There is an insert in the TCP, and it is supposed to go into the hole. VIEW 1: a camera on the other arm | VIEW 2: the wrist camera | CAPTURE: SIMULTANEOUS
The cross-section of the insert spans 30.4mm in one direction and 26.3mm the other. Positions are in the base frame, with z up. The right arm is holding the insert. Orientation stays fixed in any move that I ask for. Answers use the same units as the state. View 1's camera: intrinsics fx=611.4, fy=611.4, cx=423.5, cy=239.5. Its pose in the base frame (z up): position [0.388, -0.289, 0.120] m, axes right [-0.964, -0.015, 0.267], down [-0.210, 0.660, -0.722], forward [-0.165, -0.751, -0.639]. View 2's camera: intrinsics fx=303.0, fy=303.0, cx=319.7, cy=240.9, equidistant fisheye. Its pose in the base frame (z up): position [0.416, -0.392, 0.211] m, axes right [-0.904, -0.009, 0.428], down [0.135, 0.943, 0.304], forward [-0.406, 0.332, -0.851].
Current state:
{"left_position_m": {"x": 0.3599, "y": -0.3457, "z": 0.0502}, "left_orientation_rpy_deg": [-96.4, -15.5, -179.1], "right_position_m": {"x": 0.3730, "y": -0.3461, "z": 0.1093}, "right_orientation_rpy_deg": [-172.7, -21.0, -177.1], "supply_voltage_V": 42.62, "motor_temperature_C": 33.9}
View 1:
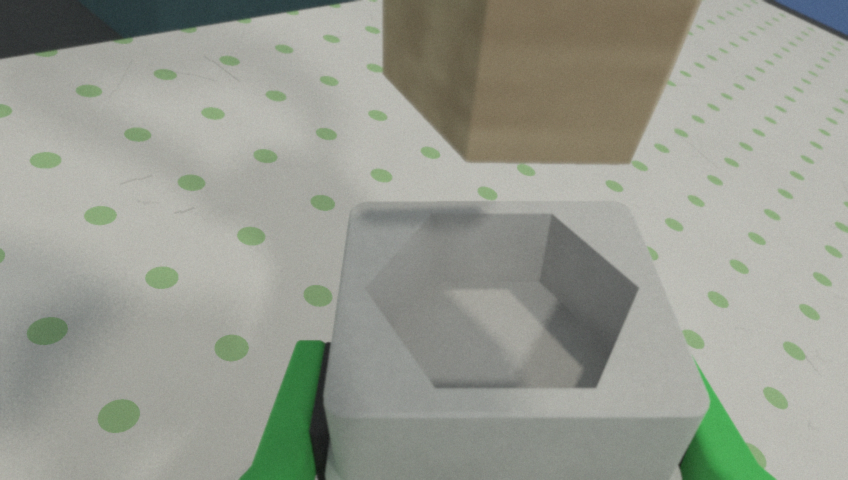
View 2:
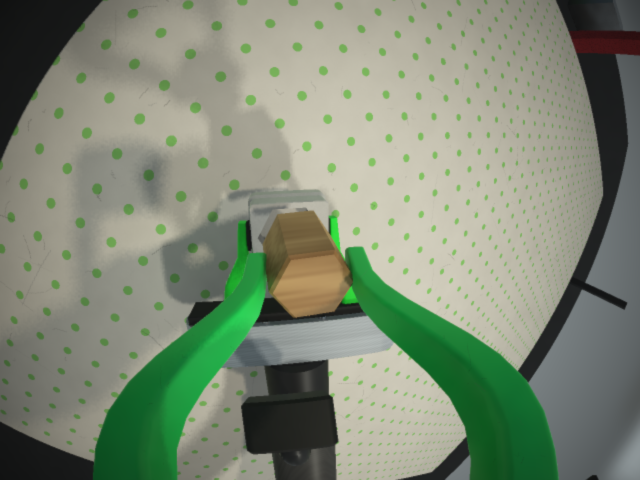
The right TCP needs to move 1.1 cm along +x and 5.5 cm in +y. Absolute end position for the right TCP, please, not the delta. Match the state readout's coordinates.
{"x": 0.3840, "y": -0.2911, "z": 0.1093}
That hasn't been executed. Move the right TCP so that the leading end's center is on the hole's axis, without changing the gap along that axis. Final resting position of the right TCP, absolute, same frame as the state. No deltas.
{"x": 0.3740, "y": -0.3395, "z": 0.1090}
